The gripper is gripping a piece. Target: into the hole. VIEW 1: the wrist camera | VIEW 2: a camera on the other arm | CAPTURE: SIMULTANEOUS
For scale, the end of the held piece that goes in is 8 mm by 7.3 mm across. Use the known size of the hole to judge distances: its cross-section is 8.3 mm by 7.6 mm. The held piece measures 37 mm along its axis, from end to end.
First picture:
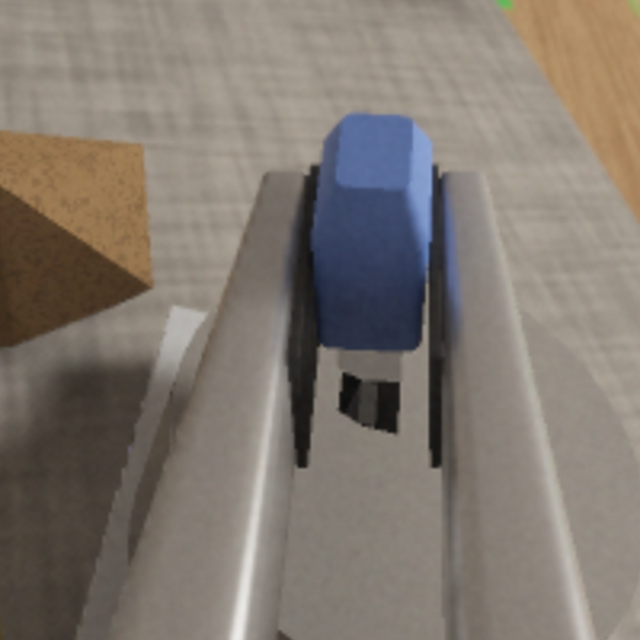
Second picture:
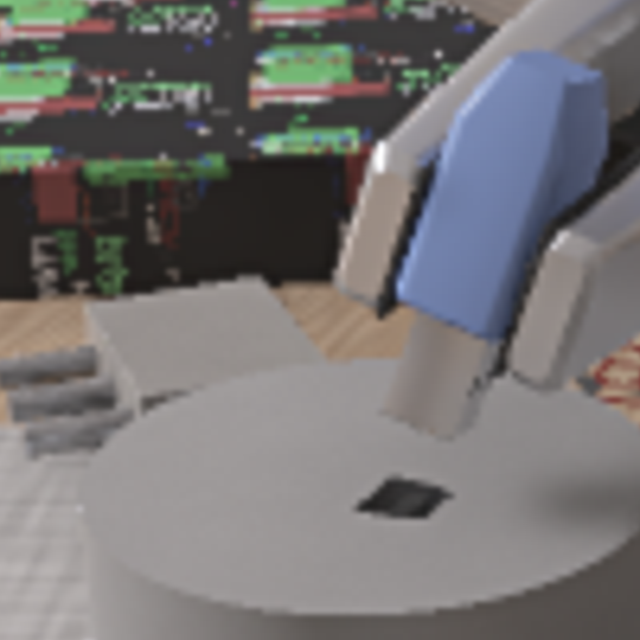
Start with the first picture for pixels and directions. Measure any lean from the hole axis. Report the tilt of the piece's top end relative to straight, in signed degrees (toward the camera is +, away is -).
+16°
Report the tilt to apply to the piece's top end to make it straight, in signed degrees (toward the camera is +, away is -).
-16°
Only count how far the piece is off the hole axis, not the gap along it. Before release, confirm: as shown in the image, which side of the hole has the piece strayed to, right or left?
Left
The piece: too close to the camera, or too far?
Too close
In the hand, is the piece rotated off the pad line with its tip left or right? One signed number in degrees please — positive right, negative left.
-2
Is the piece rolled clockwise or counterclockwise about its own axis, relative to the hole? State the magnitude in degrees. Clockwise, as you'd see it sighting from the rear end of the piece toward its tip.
counterclockwise, 2°
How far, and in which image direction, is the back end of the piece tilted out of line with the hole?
12° to the left
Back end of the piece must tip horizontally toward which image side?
Right
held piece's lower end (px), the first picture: (371, 350)
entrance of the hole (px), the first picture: (369, 398)
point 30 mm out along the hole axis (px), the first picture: (453, 226)
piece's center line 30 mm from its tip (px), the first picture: (374, 193)
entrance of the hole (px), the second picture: (406, 499)
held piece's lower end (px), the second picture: (430, 420)
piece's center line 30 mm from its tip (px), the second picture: (531, 133)
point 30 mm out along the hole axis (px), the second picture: (396, 214)
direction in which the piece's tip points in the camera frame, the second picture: [-0.29, 0.87, 0.39]
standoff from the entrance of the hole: 8.9 mm
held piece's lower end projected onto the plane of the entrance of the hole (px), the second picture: (432, 501)
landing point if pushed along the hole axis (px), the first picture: (349, 397)
